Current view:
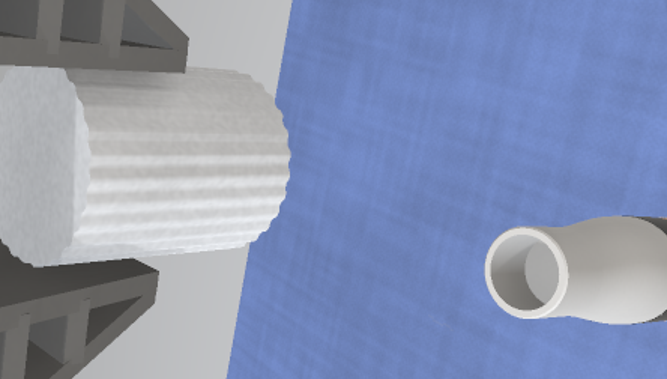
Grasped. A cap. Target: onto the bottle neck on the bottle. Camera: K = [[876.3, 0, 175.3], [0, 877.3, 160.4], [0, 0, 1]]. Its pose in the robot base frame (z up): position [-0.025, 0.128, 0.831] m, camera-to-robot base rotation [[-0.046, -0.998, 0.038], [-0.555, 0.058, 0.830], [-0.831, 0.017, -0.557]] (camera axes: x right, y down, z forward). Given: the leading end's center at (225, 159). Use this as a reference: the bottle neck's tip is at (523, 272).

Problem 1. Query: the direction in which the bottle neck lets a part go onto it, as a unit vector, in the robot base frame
[-0.07, 0.04, -1.00]
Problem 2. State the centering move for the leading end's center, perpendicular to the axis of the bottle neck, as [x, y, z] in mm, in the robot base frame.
[-15.3, 6.4, 1.4]
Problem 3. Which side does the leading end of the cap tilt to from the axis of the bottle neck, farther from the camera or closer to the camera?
Farther
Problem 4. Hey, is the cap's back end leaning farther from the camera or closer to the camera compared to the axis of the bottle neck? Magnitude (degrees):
Closer, 3 deg
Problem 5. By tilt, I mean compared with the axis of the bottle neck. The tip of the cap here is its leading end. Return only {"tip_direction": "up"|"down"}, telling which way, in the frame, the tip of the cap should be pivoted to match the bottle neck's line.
{"tip_direction": "down"}
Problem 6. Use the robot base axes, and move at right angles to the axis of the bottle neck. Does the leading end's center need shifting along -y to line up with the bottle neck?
No
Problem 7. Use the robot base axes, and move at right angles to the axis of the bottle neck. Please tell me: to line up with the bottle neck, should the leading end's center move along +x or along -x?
-x
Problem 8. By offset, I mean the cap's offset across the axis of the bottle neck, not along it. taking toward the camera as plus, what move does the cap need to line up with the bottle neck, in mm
-6.2 mm
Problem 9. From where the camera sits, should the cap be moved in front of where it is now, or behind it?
behind
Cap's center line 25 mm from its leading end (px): (50, 160)
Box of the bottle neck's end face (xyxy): [483, 226, 566, 319]
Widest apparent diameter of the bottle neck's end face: 94 px
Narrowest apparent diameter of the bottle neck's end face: 82 px
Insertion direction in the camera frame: [0.81, 0.06, 0.59]
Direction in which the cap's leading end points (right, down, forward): [0.77, -0.01, 0.64]
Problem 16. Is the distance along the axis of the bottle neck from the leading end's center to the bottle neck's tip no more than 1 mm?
No
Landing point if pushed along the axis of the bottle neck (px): (555, 184)
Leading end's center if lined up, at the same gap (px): (192, 281)
